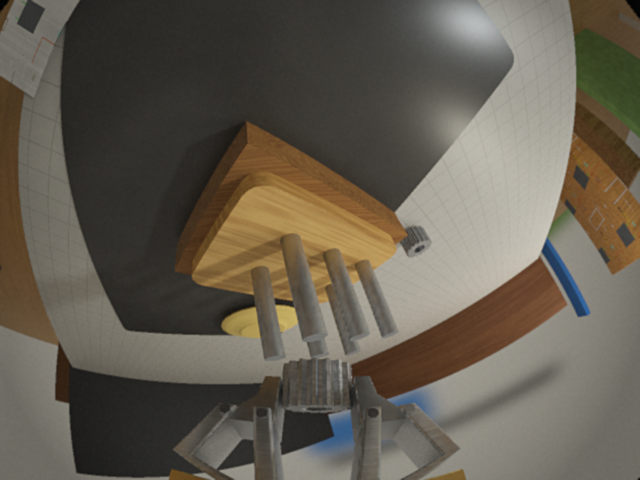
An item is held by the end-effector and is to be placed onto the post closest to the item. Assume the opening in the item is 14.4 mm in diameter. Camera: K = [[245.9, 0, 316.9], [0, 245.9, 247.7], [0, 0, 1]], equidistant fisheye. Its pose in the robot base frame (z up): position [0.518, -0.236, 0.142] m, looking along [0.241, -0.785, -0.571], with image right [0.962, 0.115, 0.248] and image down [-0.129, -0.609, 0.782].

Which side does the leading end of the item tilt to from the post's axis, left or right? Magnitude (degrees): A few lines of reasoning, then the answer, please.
Leading end at (317, 367)
20 mm back along its center line: (317, 406)
If it were straight, that would be at (327, 405)
The difference has a component of 10.2 px left
At about 2.14 px/mm, that's 10.2 / 2.14 = 4.8 mm
Its back end leans asin(4.8 / 20) = 14° that way, so its leading end points right
Answer: right, 14°

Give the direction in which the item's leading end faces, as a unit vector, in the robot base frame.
[0.26, -0.11, -0.96]

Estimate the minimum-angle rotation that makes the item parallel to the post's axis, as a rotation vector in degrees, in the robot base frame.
[6, 15, 0]

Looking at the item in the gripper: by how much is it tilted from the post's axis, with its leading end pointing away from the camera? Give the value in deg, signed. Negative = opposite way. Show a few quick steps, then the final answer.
If it were straight, the item would be seen about 82° from end-on
It's seen about 74° from end-on
Its back end leans 82 - 74 = 8° towards the camera, so its leading end points away from the camera
Answer: 8

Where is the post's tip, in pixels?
(315, 337)

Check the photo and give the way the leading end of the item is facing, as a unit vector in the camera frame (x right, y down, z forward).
[0.00, -0.72, 0.70]

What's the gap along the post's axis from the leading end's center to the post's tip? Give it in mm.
16.0 mm

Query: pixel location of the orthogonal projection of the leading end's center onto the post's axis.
(323, 366)

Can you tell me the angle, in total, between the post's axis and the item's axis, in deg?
16°
